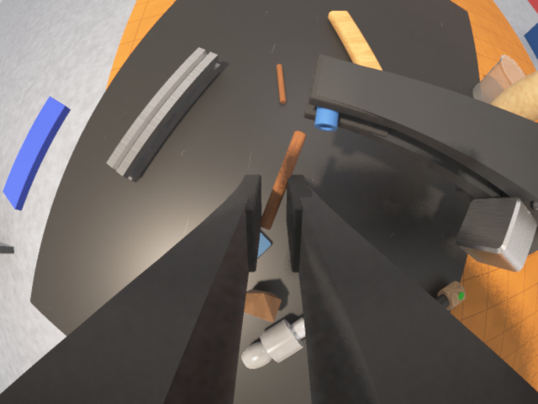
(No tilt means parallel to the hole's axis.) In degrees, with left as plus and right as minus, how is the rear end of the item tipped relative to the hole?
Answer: +11.8°

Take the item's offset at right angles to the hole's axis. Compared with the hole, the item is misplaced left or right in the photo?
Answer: Left

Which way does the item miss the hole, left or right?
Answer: left

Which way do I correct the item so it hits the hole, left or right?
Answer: right
